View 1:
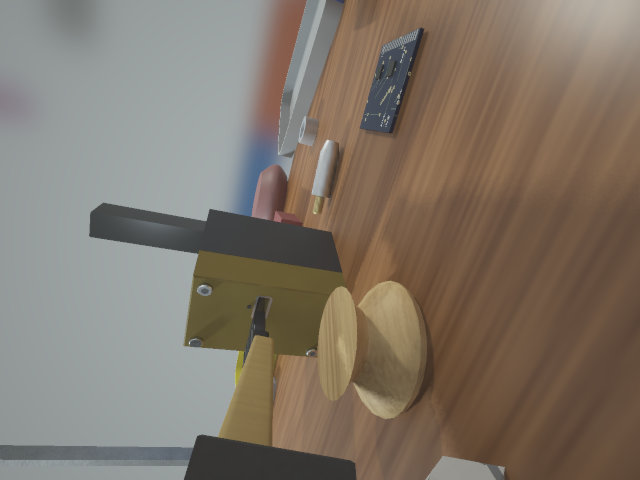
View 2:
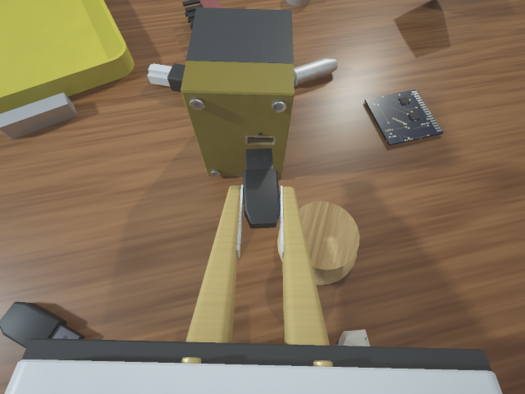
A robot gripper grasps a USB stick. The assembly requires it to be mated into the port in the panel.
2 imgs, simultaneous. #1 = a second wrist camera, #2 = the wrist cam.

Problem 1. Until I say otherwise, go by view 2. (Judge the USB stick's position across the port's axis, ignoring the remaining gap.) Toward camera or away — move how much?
2 mm away from the camera.

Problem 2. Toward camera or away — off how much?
2 mm toward the camera.

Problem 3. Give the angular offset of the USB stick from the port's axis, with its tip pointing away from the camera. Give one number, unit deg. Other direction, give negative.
2

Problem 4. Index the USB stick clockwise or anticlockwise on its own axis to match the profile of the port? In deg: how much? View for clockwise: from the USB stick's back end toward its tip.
0 deg

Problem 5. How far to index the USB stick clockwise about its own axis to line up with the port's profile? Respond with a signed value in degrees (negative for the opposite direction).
0

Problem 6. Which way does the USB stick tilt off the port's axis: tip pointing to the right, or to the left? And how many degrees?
left, 4 deg

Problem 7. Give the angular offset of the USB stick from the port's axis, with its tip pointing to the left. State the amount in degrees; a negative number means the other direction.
4
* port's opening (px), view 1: [261, 307]
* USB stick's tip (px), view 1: [257, 321]
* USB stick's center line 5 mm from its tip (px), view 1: [256, 329]
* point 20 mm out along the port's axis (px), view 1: [261, 345]
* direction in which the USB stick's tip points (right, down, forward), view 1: [-0.11, -0.51, 0.85]
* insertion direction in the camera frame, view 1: [-0.12, -0.58, 0.80]
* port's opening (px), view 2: [260, 140]
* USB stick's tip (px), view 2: [258, 151]
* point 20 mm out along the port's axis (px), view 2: [259, 177]
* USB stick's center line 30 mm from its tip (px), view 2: [262, 210]
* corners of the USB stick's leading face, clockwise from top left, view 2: [245, 148], [271, 147], [271, 153], [245, 154]
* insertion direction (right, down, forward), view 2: [0.02, -0.90, 0.43]
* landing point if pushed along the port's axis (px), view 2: [259, 138]
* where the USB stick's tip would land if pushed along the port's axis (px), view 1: [257, 308]
